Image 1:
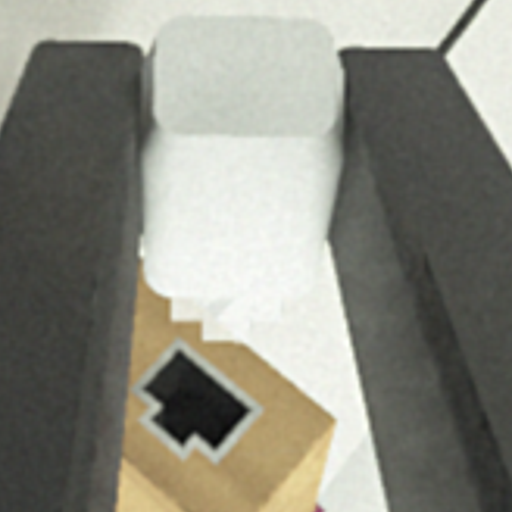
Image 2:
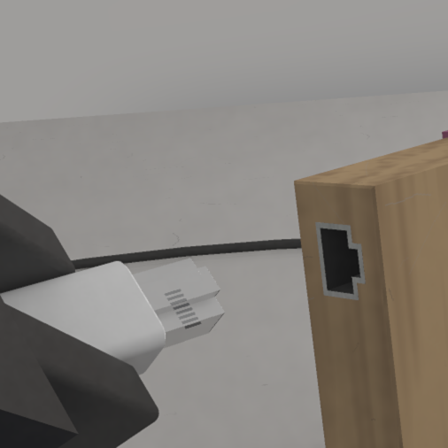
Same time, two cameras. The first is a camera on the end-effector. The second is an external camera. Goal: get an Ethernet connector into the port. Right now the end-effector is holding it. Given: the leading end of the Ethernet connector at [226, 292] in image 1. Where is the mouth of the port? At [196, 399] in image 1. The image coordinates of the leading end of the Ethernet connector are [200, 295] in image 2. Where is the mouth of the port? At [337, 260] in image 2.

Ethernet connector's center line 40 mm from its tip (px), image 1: [240, 124]
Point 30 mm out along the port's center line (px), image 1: [198, 310]
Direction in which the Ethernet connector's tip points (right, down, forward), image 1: [-0.01, 0.50, 0.87]
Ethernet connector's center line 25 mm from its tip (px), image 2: [82, 332]
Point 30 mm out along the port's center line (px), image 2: [213, 302]
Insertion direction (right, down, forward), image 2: [0.74, -0.21, 0.64]
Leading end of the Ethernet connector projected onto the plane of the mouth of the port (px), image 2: [322, 254]
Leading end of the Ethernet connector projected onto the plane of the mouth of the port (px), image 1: [221, 381]
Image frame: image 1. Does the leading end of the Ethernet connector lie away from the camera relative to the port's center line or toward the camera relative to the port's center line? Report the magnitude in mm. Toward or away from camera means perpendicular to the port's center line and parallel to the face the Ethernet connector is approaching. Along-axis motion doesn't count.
Away, 2 mm
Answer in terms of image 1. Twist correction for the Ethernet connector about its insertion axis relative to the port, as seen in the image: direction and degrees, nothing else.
clockwise 40°
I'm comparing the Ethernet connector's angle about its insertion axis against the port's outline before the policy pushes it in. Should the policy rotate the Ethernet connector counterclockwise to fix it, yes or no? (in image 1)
No.
